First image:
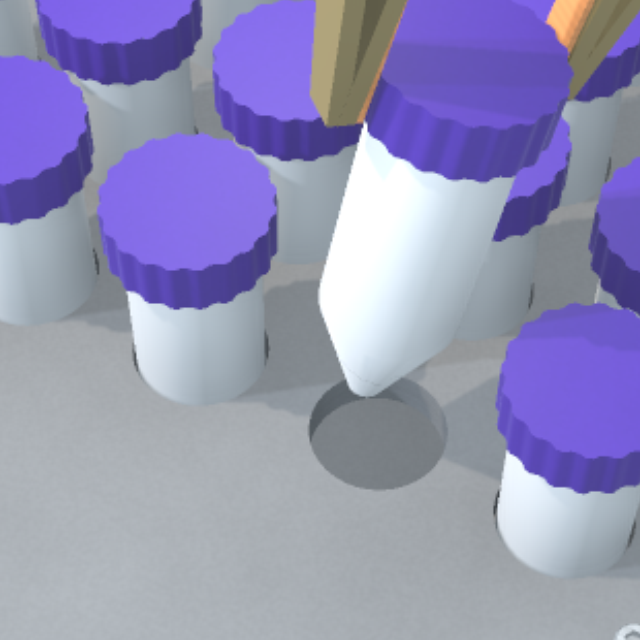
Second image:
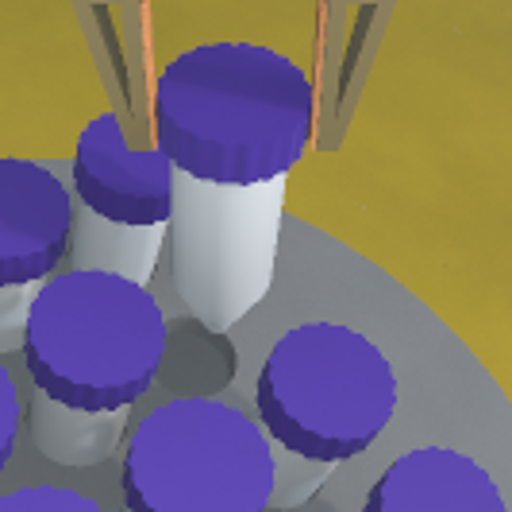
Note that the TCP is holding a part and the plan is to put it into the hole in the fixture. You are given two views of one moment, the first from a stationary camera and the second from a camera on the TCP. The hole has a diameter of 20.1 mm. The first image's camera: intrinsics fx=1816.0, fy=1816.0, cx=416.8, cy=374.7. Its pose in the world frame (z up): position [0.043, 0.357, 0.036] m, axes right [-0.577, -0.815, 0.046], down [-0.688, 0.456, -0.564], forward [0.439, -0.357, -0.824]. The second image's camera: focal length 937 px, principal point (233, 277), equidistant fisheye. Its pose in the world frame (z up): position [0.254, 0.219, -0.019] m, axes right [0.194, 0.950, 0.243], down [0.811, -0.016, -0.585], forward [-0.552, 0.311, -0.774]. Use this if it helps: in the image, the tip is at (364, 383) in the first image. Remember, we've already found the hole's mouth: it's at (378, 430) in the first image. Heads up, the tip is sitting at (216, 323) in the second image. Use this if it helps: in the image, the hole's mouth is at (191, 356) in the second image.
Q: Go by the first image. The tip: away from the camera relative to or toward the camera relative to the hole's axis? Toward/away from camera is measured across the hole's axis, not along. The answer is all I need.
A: toward
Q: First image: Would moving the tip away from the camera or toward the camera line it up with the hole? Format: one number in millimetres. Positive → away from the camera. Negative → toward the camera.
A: 0.9
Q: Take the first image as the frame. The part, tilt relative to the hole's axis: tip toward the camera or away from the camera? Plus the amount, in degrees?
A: toward, 4°
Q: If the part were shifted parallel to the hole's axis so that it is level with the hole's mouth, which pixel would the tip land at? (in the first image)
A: (362, 435)
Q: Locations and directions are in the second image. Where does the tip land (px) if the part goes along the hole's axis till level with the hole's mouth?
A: (202, 358)
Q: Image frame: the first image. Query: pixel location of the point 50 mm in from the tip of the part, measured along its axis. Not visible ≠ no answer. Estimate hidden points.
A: (448, 125)
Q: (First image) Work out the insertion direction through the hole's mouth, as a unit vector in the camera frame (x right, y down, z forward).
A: [-0.05, 0.56, 0.82]
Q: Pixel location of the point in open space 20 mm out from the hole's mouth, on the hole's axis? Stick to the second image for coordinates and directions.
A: (212, 302)
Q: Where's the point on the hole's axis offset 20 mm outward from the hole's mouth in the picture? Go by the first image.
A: (382, 350)
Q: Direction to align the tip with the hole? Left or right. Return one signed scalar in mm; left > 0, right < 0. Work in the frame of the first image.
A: -2.2
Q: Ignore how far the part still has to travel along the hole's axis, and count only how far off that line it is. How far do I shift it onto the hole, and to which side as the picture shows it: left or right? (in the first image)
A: 2.2 mm to the right
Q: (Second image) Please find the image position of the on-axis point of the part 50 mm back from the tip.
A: (230, 143)
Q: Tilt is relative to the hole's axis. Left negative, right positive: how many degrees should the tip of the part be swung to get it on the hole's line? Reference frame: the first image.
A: 10°
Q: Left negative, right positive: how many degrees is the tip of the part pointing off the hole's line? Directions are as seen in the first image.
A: -10°
